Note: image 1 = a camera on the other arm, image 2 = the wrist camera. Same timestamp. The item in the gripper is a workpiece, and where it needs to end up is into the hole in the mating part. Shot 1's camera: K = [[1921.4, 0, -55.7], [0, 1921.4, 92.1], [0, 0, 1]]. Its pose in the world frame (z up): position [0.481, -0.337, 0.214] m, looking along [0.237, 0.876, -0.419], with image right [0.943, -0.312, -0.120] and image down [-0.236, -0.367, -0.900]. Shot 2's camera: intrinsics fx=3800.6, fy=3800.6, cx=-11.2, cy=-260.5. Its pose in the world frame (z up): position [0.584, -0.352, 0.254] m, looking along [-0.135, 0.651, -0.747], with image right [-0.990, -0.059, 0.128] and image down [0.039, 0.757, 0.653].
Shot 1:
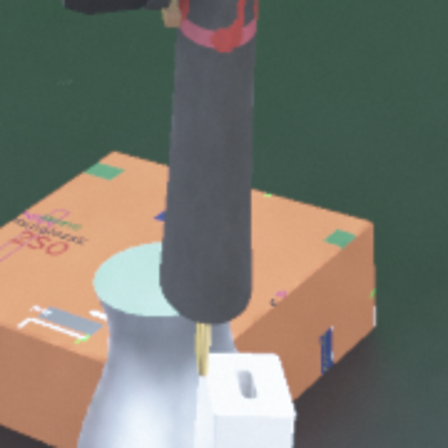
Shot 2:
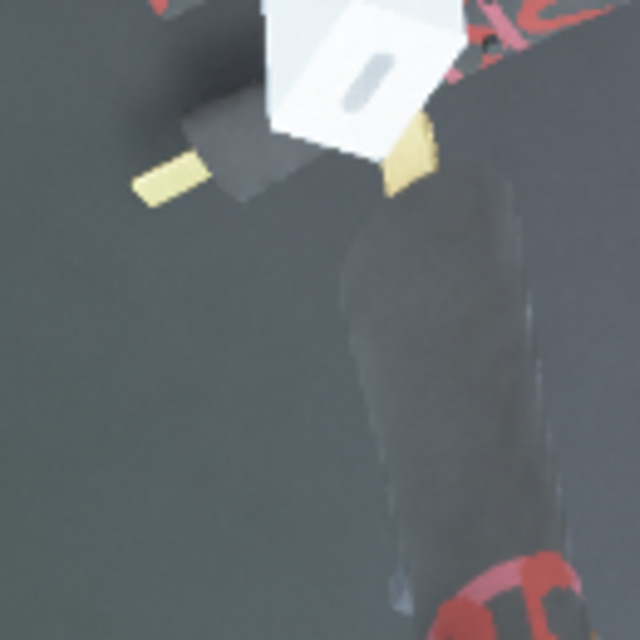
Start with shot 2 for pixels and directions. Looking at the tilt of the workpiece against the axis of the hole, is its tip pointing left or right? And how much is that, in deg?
4.4° left

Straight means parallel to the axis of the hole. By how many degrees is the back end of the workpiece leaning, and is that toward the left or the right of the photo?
4.4°, toward the right.

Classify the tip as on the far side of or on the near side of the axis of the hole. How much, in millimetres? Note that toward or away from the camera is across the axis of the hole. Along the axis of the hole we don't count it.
4.2 mm to the far side

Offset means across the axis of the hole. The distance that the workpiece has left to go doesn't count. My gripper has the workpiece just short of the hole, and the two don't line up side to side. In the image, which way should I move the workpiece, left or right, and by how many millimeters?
Left, 1.7 mm

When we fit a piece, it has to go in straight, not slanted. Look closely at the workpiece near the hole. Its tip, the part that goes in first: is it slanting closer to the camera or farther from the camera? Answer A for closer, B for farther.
B

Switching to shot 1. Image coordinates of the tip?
(201, 363)

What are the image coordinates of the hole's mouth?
(246, 383)

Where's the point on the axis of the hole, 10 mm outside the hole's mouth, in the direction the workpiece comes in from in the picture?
(255, 279)

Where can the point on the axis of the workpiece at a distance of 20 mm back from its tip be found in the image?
(210, 161)

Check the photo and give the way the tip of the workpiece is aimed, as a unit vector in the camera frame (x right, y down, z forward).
[0.02, 0.89, 0.45]

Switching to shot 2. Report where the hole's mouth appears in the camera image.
(367, 82)

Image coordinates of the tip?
(404, 138)

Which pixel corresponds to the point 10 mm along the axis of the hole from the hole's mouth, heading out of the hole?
(378, 226)

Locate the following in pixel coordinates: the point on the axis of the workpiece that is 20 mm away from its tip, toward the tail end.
(460, 421)

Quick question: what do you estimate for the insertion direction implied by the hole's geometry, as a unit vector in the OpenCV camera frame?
[0.02, -0.66, 0.75]

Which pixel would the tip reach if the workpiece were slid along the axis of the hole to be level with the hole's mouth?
(404, 134)

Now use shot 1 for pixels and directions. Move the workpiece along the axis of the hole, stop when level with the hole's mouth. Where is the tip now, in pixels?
(201, 366)
